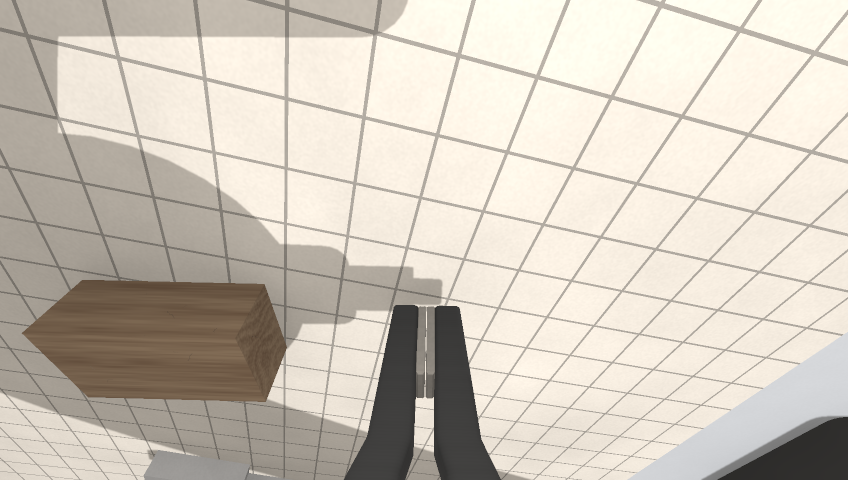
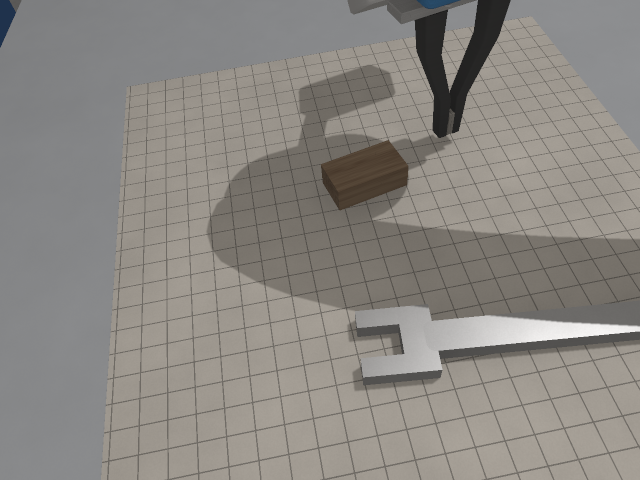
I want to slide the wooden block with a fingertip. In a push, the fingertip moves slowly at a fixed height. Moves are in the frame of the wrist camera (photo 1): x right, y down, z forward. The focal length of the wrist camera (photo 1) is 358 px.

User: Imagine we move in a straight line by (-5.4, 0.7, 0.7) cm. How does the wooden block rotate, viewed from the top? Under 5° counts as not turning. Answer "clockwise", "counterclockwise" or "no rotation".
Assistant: no rotation
